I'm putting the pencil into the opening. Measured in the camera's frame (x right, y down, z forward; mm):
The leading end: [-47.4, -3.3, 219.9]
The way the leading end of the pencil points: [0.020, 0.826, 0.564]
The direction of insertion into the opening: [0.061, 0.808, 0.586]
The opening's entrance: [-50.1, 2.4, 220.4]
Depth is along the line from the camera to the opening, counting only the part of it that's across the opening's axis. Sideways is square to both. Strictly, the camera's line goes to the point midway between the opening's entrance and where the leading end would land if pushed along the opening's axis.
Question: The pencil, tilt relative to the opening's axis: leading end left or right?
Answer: Left
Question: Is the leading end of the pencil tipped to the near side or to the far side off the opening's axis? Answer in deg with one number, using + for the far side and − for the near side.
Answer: -0.9
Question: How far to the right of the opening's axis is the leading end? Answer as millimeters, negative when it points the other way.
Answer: 3.8
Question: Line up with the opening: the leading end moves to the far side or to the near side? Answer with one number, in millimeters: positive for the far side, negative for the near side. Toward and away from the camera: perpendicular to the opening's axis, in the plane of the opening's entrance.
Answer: -1.9
